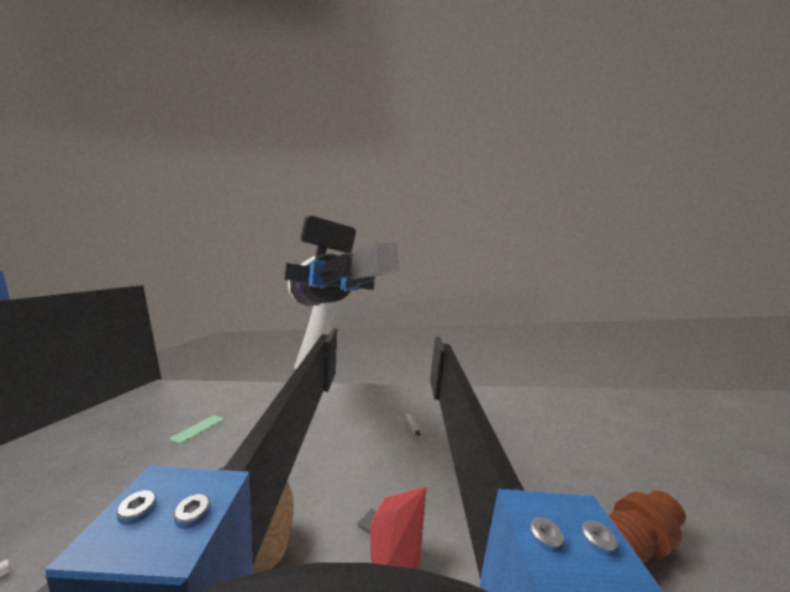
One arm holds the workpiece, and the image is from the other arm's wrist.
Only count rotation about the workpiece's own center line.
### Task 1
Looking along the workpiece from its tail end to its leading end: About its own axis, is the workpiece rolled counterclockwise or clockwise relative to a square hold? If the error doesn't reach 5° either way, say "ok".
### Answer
Clockwise
